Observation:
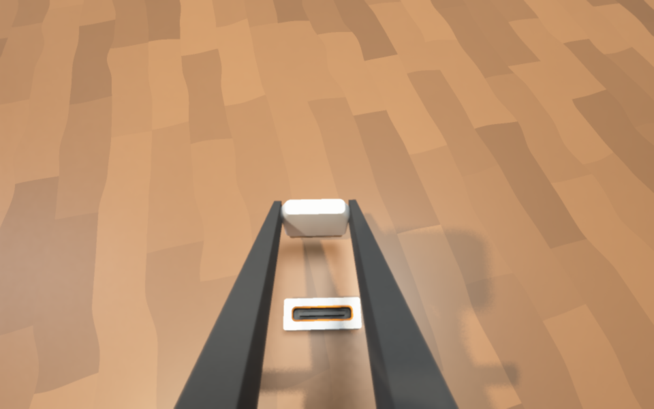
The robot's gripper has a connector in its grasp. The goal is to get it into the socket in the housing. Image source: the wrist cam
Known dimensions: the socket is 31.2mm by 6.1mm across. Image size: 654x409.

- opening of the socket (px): (322, 313)
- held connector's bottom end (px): (315, 233)
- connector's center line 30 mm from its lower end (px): (315, 211)
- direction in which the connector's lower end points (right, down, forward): [-0.01, 0.44, 0.90]
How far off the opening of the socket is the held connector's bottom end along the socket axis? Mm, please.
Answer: Hard to tell from nearly end-on: about 0 to 17 mm. A side view would settle it.
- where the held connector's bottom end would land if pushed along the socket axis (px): (316, 237)
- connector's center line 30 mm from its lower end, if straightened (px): (315, 211)
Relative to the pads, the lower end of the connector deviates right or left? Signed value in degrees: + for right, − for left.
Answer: 0.0
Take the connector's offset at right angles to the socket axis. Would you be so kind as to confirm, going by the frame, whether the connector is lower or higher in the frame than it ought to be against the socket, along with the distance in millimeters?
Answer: Higher, 43 mm
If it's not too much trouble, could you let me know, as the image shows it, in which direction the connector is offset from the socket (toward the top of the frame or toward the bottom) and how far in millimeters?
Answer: Toward the top of the frame, 43 mm
